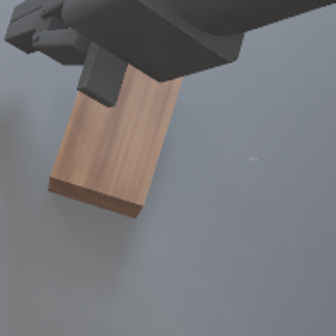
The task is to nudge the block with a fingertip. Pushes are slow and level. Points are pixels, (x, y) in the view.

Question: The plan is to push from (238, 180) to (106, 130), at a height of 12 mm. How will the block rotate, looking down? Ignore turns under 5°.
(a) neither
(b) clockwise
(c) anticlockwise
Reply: a
